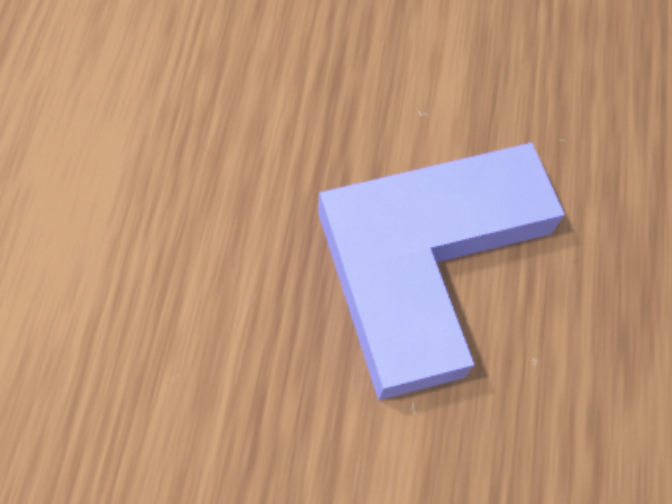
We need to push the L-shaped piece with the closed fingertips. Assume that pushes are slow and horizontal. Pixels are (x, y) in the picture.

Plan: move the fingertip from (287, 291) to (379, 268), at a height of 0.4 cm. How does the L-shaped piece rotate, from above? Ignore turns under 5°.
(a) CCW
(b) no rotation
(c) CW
b
